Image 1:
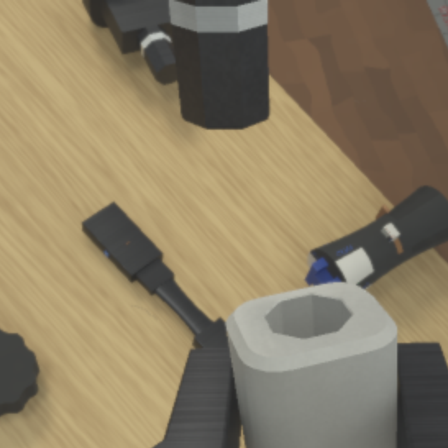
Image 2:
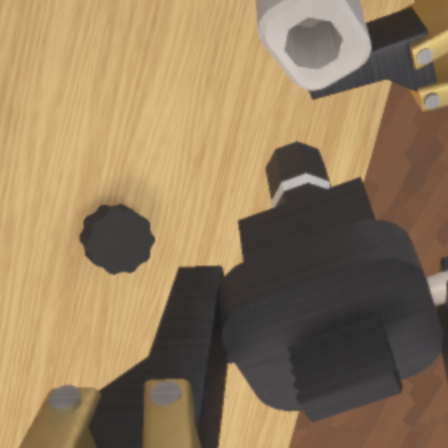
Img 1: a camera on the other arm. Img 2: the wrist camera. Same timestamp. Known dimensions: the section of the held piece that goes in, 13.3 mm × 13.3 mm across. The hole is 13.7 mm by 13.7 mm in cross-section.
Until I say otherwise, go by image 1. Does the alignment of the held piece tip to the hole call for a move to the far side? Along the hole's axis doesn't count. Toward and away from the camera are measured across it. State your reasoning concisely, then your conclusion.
Image 1: tip at (226, 113), hole at (307, 314)
Image 2: tip at (295, 165), hole at (313, 45)
Let g be the gap along the axis, d the offset away from image 1's camera, and s the offset to the right in image 1
s ≈ -9.5 mm
In image 1 it looks 31.7 mm out along the axis: 0.87 g + 0.5 d + 0.02 s = 31.7
In image 2 it looks -9.0 mm across the axis (right is positive): -0.98 d - 0.19 s = -9.0
Solving: g = 30.3 mm, d = 11.0 mm
Answer: no
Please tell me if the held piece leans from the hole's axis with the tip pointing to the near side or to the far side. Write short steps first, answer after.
If it were straight, the held piece would be seen about 75° from end-on
It's seen about 70° from end-on
Its rear end leans 75 - 70 = 5° to the near side, so its tip points to the far side
Answer: far side
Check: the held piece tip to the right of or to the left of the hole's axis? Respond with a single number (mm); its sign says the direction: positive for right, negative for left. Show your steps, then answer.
Tip at (226, 113), hole at (307, 314)
Gap along the axis ≈ 30.5 mm
Pushed straight in, it lands at (249, 289)
Its miss has a component of 55.1 px left
Scale that way ≈ 5.79 px/mm
Offset = 55.1 / 5.79 = 9.5 mm
Answer: -9.5
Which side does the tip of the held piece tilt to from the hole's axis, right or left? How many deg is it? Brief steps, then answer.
Tip at (226, 113)
10 mm back along its center line: (222, 44)
If it were straight, that would be at (217, 43)
The difference has a component of 4.8 px right
At about 6.88 px/mm, that's 4.8 / 6.88 = 0.7 mm
Its rear end leans asin(0.7 / 10) = 4° that way, so its tip points left
Answer: left, 4°
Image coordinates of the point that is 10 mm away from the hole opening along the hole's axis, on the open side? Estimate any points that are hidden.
(303, 259)
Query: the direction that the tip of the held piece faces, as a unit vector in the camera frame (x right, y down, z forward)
[-0.01, 0.75, 0.66]
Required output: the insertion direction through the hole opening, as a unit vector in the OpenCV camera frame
[0.07, 0.80, 0.59]
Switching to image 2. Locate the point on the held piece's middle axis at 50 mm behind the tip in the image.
(332, 319)
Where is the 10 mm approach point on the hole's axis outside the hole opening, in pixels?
(317, 67)
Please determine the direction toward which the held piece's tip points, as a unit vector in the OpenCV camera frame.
[-0.18, -0.69, 0.70]
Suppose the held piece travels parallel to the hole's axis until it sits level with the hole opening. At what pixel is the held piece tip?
(286, 89)
